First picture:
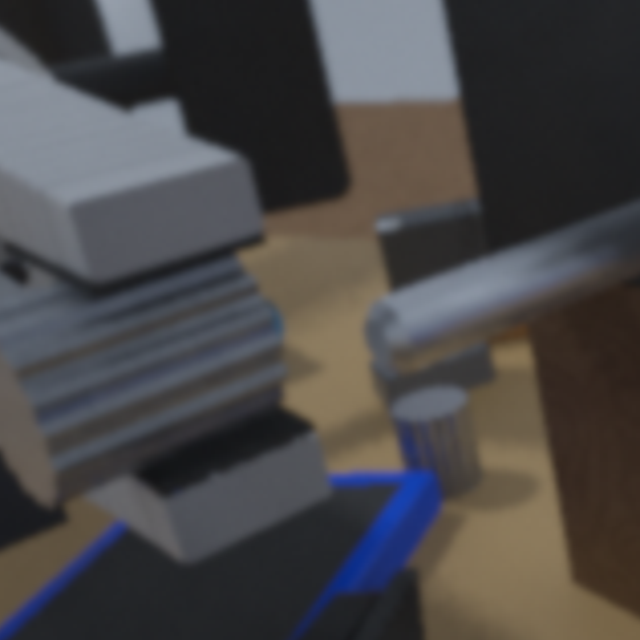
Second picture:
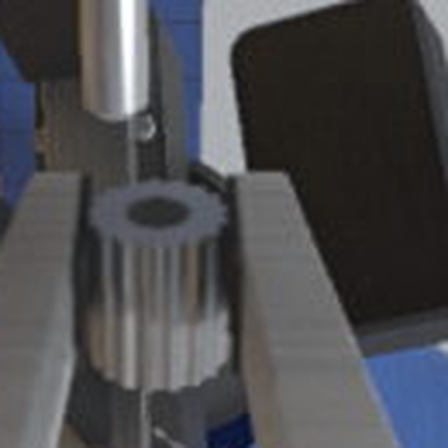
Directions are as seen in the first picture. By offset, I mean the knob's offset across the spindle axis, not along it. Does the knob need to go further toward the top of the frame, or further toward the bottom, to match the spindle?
Further toward the bottom
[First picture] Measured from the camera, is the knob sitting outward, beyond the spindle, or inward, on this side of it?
Outward
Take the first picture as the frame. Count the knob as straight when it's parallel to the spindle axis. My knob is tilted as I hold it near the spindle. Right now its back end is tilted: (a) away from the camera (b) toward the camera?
b
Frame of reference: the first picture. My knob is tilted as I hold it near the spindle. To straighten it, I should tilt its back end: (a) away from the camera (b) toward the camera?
a
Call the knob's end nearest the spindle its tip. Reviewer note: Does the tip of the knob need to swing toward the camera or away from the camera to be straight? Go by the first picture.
The tip needs to swing 2° toward the camera.
